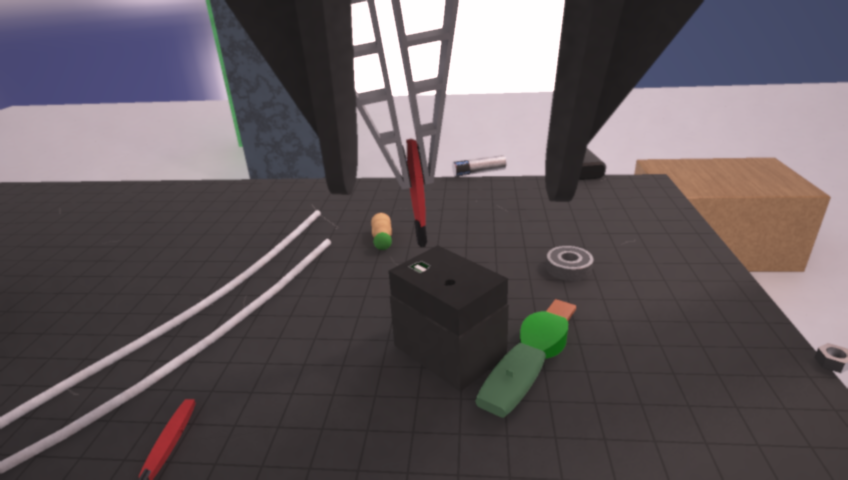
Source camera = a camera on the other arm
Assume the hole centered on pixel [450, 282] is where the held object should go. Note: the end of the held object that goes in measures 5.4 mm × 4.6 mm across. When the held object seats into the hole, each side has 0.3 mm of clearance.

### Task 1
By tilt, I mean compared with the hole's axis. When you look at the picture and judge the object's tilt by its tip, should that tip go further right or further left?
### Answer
The tip should go further left.
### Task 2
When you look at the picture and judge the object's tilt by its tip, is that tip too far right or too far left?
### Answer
The tip is too far right.
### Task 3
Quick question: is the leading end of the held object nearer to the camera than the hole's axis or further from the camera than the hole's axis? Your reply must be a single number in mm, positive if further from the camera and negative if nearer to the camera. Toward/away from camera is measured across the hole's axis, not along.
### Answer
20.0
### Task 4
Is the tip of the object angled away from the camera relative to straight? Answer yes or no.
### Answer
no
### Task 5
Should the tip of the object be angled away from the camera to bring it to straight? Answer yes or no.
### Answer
yes
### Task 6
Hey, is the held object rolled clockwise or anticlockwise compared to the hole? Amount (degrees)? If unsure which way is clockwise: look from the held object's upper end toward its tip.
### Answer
Unclear from this view: somewhere between 23° clockwise and 15° anticlockwise. A closer look or another angle would help.
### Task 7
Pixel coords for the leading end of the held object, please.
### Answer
(423, 246)
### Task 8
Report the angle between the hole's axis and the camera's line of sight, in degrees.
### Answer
56
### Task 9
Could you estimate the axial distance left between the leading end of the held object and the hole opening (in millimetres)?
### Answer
8.9
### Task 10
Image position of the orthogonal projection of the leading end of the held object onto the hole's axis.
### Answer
(449, 266)
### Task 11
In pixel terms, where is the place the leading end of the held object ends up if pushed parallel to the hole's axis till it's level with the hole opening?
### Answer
(424, 261)
